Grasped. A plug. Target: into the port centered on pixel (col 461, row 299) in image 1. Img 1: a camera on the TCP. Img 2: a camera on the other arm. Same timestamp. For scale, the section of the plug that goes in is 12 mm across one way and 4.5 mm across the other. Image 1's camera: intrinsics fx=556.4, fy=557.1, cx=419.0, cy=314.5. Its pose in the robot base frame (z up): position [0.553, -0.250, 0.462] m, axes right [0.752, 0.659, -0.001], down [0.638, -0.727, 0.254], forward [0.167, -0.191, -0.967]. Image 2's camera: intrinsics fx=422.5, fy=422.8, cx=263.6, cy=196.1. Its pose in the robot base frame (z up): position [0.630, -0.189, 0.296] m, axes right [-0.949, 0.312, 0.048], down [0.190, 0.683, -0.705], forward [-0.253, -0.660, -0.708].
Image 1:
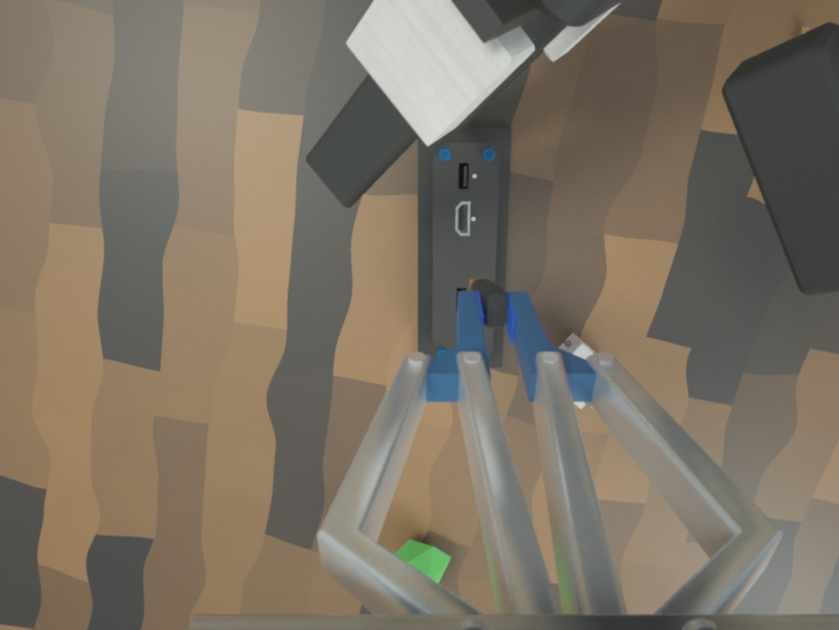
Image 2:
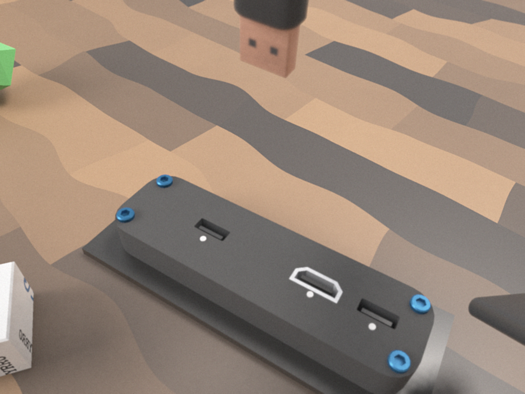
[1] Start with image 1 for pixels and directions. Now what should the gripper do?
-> Swing the plug's tail end 7° left and 3° down in the image, pivoting on its leading end. Shift the plug 19 mm down in the image. Then slide it straight in.
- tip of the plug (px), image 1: (474, 293)
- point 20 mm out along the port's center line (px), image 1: (464, 308)
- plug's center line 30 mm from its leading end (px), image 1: (493, 307)
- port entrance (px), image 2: (212, 229)
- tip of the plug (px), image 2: (267, 64)
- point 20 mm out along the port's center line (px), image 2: (209, 188)
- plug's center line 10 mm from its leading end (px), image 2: (269, 23)
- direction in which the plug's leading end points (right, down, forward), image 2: [-0.04, 0.61, 0.79]
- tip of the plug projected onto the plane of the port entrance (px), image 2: (256, 251)
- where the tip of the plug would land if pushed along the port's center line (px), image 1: (461, 264)
